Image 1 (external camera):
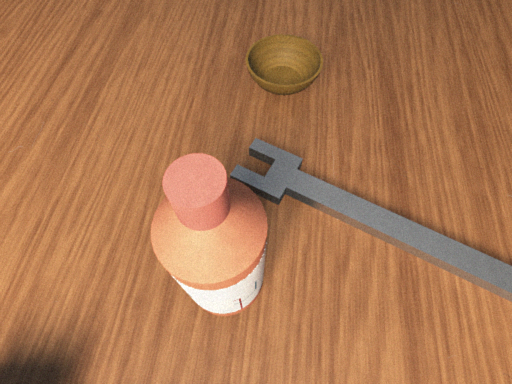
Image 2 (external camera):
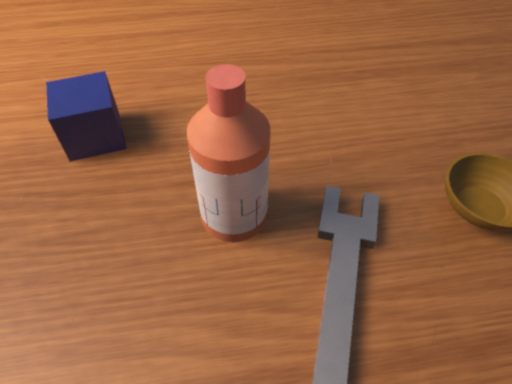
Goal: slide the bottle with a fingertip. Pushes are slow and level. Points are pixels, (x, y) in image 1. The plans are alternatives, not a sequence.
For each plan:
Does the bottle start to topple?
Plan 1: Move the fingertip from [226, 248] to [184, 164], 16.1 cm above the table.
Yes
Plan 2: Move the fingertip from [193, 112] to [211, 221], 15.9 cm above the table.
Yes
